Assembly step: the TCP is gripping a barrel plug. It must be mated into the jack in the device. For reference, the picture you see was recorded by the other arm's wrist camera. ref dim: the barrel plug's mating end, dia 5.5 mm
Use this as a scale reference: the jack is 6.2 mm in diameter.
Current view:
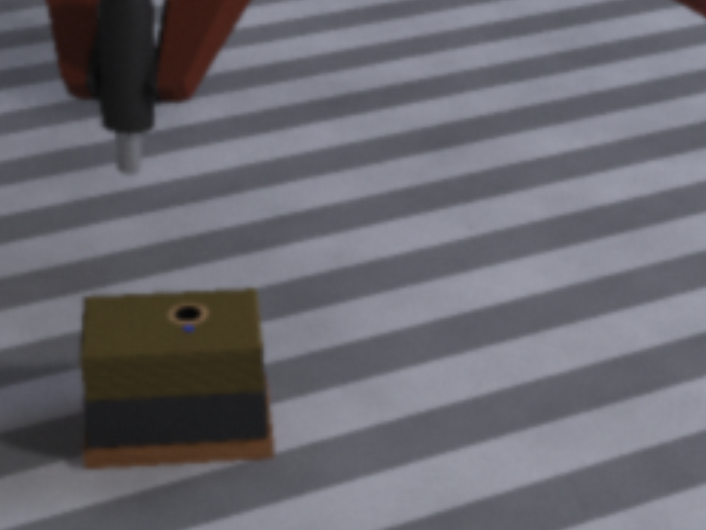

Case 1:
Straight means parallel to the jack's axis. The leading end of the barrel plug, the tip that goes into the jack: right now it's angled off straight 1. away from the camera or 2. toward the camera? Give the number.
2

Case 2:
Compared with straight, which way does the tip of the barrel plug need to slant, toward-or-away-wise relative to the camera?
Away from the camera

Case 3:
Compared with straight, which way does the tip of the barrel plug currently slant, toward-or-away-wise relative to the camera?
Toward the camera

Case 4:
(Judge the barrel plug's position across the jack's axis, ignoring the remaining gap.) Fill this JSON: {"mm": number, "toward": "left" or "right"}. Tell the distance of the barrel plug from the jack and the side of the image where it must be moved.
{"mm": 10, "toward": "right"}

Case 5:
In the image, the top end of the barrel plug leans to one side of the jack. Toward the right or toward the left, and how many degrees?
Toward the right, 4°

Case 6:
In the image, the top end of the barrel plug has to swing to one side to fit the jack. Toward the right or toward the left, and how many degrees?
Toward the left, 4°

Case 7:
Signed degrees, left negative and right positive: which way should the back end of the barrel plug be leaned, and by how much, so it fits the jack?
-4°

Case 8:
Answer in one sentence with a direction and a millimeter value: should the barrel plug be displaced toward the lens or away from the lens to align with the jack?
It should be displaced 26 mm toward the lens.

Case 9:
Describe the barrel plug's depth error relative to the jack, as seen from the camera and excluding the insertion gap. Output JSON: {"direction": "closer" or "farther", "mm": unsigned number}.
{"direction": "farther", "mm": 26}
